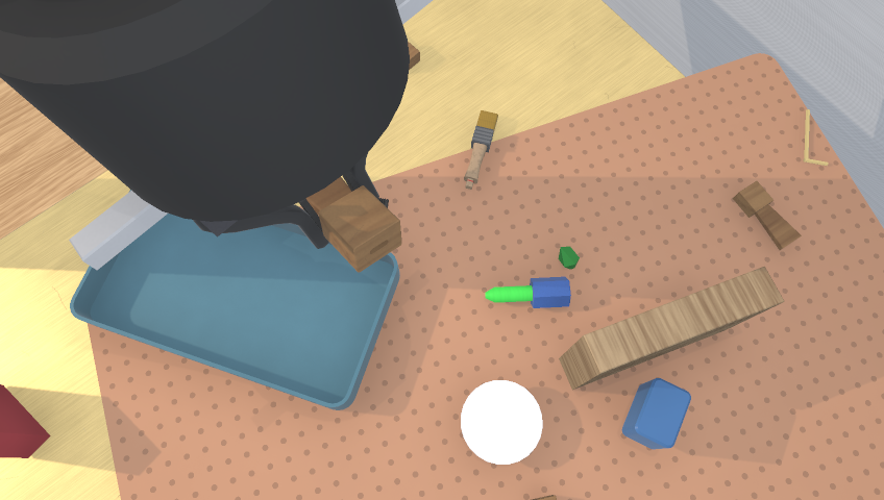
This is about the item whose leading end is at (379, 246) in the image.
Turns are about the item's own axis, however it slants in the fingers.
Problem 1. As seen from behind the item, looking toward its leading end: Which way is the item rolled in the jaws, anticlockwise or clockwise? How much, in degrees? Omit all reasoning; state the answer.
14° anticlockwise
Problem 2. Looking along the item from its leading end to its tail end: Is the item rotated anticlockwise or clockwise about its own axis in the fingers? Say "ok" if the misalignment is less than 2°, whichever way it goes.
clockwise
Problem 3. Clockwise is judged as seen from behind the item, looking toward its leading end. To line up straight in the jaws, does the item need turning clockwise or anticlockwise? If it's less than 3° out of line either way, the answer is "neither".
clockwise
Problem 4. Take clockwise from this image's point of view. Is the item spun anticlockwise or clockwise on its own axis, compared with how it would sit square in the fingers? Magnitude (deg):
14° clockwise
